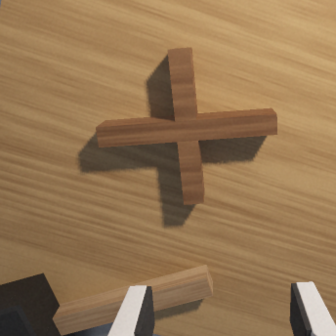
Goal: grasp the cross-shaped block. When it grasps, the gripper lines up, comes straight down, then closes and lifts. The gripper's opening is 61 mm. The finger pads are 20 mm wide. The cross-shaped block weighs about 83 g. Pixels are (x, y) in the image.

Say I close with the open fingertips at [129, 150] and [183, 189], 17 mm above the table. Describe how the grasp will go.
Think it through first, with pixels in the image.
Way in: a finger hits the cross-shaped block at [182, 195].
Answer: A finger hits the cross-shaped block on the way in.
